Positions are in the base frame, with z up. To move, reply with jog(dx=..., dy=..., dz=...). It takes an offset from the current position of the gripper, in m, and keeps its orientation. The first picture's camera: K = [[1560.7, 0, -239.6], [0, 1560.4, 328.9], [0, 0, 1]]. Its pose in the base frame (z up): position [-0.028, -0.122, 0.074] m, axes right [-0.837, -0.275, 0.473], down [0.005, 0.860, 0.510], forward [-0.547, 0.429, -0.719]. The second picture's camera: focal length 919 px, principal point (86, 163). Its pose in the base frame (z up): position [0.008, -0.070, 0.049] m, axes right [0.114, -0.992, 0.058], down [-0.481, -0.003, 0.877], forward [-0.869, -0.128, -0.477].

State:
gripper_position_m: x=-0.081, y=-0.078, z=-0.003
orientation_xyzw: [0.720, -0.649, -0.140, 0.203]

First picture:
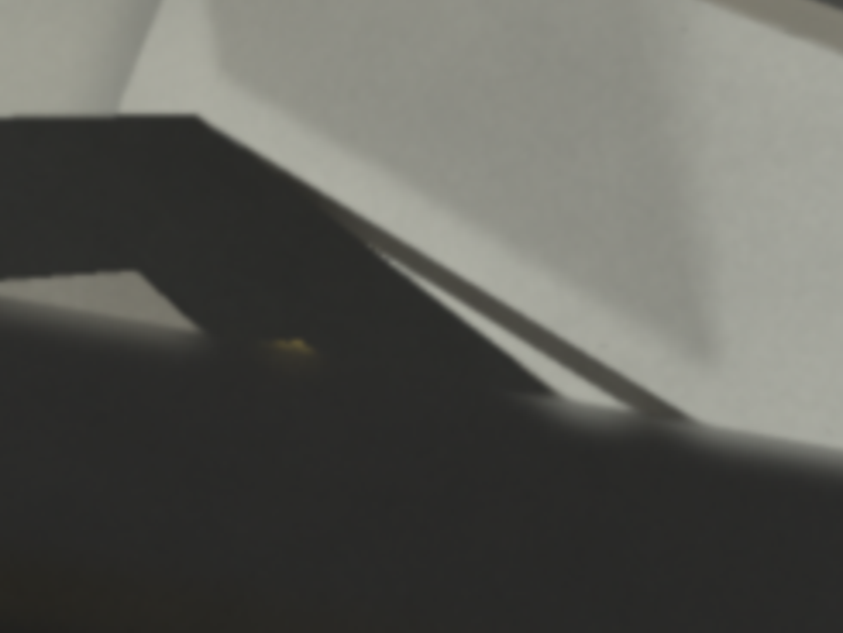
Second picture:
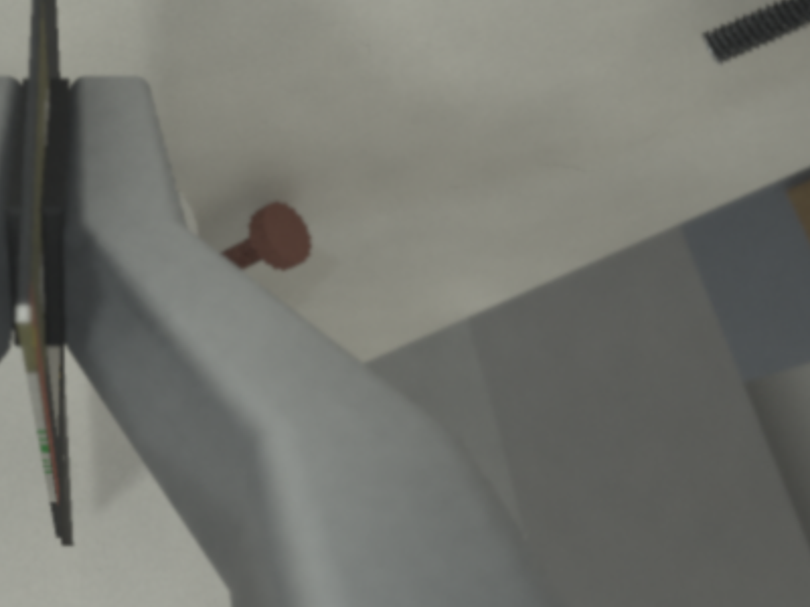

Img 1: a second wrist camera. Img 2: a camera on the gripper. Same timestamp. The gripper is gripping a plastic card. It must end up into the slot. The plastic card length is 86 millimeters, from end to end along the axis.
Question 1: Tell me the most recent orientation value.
[0.720, -0.649, -0.140, 0.203]
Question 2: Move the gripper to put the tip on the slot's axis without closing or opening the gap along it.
jog(dx=0.000, dy=0.000, dz=0.000)
